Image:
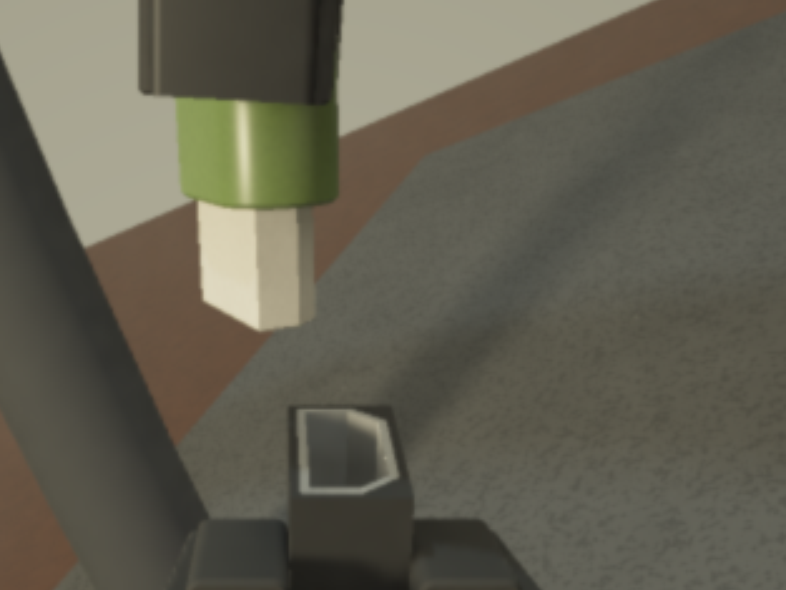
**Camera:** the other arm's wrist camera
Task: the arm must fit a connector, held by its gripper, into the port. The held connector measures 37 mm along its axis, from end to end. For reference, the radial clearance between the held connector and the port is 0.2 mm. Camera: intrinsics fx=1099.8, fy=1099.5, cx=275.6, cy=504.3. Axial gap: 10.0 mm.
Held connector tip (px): (261, 312)
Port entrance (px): (345, 447)
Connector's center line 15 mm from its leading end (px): (256, 184)
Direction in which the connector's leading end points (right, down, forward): [0.03, 0.93, 0.37]
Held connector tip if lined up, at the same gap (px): (348, 362)
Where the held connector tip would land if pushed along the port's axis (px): (261, 389)
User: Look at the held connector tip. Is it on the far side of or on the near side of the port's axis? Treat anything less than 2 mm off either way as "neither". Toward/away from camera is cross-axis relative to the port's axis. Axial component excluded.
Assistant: Far side
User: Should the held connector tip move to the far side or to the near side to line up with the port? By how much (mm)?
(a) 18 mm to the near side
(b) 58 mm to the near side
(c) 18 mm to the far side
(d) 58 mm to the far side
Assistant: a
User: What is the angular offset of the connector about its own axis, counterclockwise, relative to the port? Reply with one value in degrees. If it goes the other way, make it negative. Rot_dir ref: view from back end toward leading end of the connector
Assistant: +21
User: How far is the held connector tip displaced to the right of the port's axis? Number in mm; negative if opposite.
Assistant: -10
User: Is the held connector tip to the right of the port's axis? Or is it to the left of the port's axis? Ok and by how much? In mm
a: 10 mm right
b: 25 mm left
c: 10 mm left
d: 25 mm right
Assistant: c
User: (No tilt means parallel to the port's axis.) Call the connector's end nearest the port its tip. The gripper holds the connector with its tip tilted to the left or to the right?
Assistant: The tip is tilted to the right.
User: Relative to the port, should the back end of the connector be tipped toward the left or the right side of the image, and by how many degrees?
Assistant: Toward the right side, 2 degrees
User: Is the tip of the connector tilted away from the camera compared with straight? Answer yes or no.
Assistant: no
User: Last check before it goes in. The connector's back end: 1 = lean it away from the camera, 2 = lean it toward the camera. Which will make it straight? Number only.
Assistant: 2
